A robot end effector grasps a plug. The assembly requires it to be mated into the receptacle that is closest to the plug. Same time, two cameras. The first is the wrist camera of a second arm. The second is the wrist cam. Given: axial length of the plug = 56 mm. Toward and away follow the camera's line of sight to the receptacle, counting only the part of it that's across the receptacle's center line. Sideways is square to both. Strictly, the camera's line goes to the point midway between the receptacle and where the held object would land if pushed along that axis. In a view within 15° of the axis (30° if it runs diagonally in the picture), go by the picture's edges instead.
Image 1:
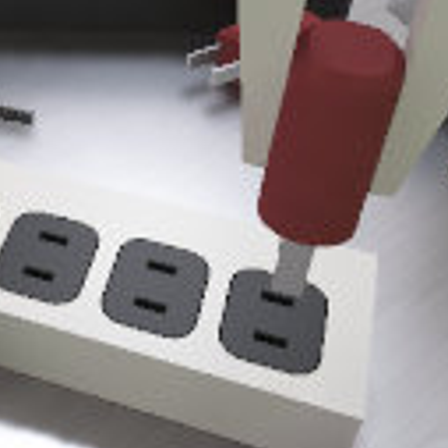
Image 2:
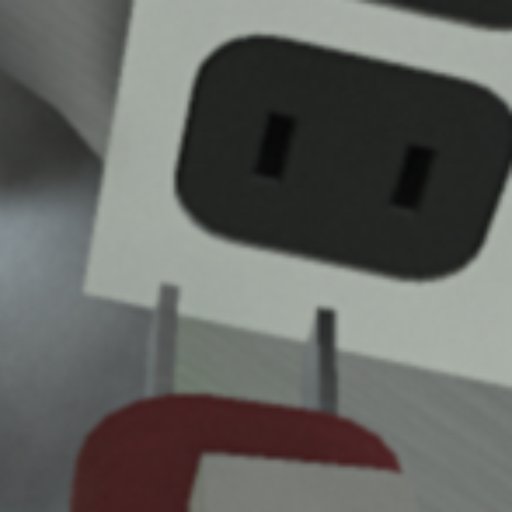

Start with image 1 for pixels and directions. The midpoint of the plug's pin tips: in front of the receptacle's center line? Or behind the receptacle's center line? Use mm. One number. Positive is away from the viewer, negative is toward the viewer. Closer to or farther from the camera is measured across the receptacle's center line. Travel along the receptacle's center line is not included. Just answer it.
-7
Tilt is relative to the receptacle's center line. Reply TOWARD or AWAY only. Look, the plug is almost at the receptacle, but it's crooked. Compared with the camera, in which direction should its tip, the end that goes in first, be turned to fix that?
AWAY
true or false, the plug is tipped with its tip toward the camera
true
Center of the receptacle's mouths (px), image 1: (274, 318)
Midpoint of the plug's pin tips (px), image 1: (288, 272)
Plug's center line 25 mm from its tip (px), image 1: (314, 181)
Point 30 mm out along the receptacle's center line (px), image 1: (299, 230)
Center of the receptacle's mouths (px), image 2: (342, 164)
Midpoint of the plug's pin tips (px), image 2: (241, 321)
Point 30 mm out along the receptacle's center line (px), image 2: (313, 397)
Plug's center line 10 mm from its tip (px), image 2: (239, 409)
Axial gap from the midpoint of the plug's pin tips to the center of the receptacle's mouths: 23 mm
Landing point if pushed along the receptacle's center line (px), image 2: (270, 146)
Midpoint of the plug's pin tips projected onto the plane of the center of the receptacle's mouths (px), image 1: (269, 340)
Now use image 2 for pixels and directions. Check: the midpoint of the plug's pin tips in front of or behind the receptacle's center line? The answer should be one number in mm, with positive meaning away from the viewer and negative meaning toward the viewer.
-1
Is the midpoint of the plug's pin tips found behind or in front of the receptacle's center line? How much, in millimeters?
1 mm in front
